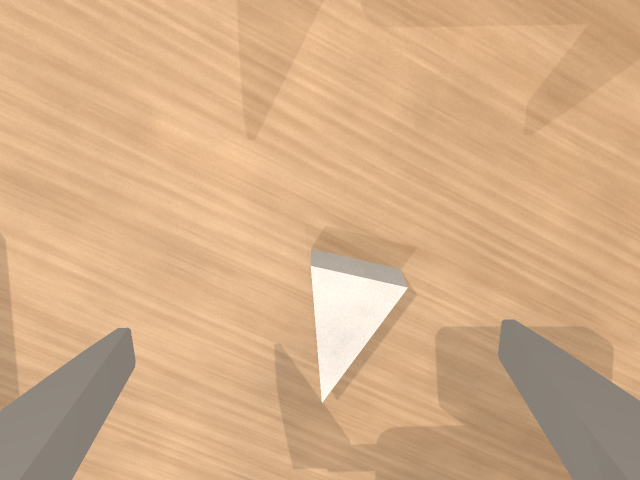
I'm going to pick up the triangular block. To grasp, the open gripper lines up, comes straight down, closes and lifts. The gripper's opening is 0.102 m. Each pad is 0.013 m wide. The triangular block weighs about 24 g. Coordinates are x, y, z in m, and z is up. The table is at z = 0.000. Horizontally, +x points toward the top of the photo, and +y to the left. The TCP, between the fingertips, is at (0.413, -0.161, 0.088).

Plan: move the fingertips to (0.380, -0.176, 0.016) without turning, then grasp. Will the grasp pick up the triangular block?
Yes.

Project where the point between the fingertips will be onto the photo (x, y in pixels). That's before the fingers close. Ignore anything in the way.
(348, 323)
